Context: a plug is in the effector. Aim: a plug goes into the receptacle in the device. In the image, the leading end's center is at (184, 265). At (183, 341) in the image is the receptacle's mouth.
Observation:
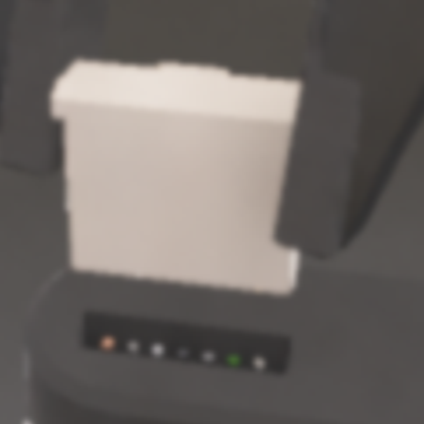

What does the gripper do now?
It's lined up and straight, so slide it straight in.
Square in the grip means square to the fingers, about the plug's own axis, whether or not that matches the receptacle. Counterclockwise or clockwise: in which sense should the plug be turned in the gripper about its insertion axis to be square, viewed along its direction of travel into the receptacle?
Clockwise
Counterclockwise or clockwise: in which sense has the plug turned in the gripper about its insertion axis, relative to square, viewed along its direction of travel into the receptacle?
Counterclockwise
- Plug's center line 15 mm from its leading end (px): (184, 138)
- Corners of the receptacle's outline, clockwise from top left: (84, 309), (293, 336), (286, 375), (72, 347)
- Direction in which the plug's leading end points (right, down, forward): [0.04, 0.73, 0.68]
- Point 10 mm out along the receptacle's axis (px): (184, 266)
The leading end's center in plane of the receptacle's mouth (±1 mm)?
No
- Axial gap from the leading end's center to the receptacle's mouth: 10.1 mm
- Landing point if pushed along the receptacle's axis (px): (183, 341)
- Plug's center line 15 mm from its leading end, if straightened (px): (185, 139)
